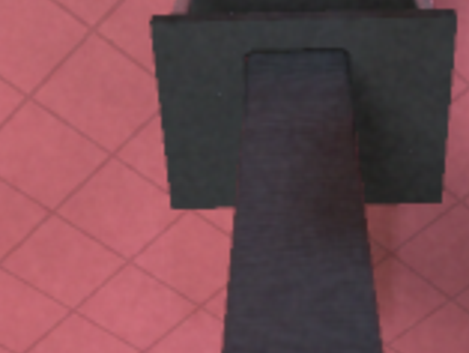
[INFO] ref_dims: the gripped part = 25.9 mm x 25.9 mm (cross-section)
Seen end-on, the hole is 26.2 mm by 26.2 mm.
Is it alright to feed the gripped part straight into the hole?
Yes. It's lined up and straight, so guide it straight in.
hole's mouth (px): (297,94)
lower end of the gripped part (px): (297,95)
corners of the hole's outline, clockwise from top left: (246,53), (347,51), (346,134), (250,136)
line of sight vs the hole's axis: 33°
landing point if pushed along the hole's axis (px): (297,94)
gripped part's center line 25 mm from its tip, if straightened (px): (299,151)
